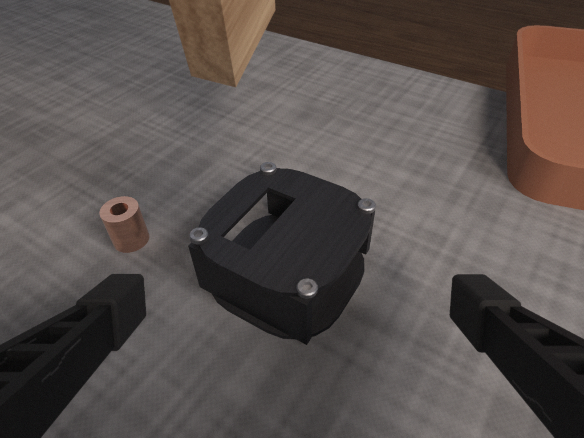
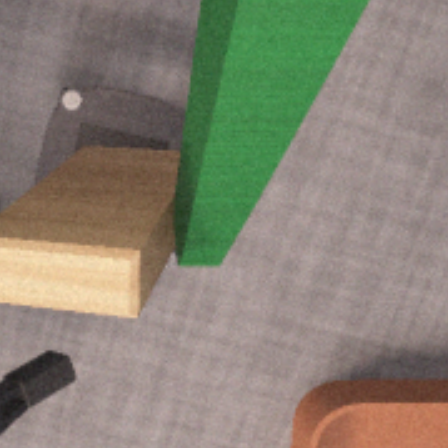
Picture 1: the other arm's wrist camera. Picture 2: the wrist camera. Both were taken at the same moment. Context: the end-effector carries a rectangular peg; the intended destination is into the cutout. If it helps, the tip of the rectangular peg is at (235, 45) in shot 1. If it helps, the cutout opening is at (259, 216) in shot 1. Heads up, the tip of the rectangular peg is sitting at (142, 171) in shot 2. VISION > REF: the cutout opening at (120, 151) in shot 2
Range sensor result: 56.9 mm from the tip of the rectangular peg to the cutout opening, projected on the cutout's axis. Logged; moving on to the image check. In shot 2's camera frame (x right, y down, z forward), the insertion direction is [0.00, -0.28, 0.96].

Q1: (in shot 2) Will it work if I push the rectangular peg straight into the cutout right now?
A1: Not yet. Swing the rectangular peg's rear end 18° right and 6° up in the image, pivoting on its tip. Twist it 13° clockwise, as seen from its rear end. Shift the rectangular peg 1 mm left and 2 mm down in the image. Then guide it straight in.
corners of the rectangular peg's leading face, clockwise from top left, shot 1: (237, 9), (269, 16), (233, 86), (199, 77)
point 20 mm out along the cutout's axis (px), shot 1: (254, 168)
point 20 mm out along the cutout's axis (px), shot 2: (126, 159)
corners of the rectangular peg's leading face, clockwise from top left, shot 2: (90, 150), (196, 156), (195, 193), (90, 186)
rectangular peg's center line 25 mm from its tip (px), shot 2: (115, 203)
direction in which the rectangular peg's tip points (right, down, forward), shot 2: [0.30, -0.37, 0.88]
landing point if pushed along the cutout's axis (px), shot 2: (123, 144)
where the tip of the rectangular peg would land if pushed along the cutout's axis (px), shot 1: (254, 213)
